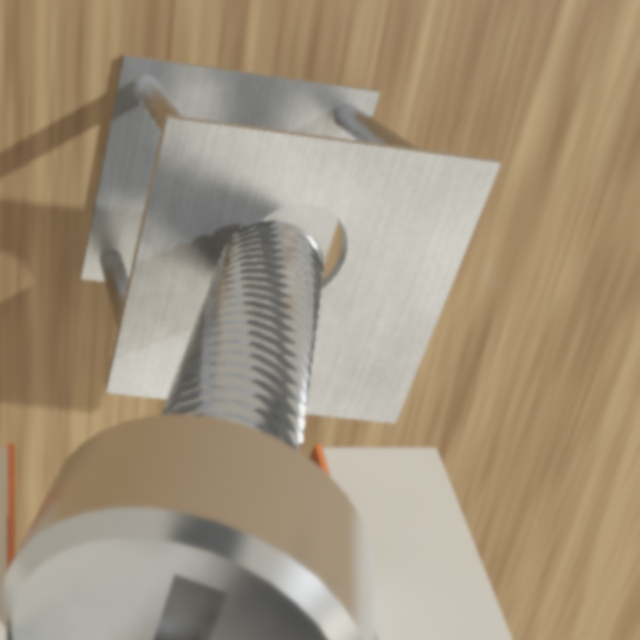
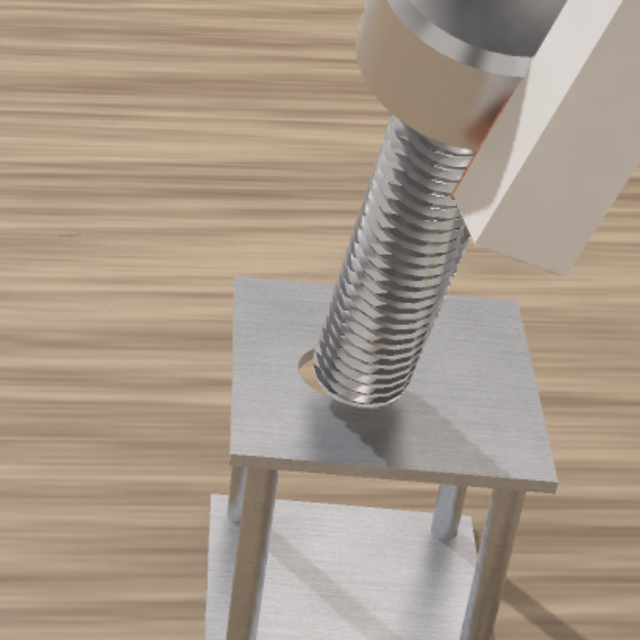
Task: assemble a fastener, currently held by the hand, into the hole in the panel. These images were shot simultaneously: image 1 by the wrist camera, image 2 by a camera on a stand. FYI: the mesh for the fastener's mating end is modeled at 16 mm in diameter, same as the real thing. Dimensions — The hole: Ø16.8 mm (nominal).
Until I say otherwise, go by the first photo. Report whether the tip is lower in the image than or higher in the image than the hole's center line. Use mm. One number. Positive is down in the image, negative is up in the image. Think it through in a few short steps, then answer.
Tip at (271, 264), hole at (295, 253)
Gap along the axis ≈ 3.7 mm
Pushed straight in, it lands at (264, 254)
Its miss has a component of 1.4 px down in the image
Scale that way ≈ 5.76 px/mm
Offset = 1.4 / 5.76 = 0.2 mm
Answer: 0.2

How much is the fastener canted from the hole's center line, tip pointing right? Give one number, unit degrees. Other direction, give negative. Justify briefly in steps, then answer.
Tip at (271, 264)
50 mm back along its center line: (225, 446)
If it were straight, that would be at (406, 455)
The difference has a component of 168.0 px left
At about 9.14 px/mm, that's 168.0 / 9.14 = 18.4 mm
Its rear end leans asin(18.4 / 50) = 22° that way, so its tip points right
Answer: 22

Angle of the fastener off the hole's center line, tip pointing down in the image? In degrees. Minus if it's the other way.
-1

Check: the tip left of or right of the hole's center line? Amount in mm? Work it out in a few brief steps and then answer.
Tip at (271, 264), hole at (295, 253)
Gap along the axis ≈ 3.7 mm
Pushed straight in, it lands at (264, 254)
Its miss has a component of 30.4 px left
Scale that way ≈ 6.14 px/mm
Offset = 30.4 / 6.14 = 5.0 mm
Answer: Left, 5.0 mm
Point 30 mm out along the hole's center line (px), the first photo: (367, 344)
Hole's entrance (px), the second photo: (350, 372)
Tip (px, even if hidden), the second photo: (360, 369)
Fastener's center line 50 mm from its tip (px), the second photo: (440, 153)
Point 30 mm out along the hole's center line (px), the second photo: (376, 204)
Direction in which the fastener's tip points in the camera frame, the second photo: [-0.11, 0.54, 0.83]
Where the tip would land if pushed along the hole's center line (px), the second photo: (357, 389)

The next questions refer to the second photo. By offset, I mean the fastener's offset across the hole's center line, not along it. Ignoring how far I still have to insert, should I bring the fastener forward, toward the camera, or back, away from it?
I should bring it back.

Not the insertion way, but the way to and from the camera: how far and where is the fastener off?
4.7 mm too close to the camera

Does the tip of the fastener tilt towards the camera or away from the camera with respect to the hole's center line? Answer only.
Away

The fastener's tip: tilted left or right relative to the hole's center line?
Left

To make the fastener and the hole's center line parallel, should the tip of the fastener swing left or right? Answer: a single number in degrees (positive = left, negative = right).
-7
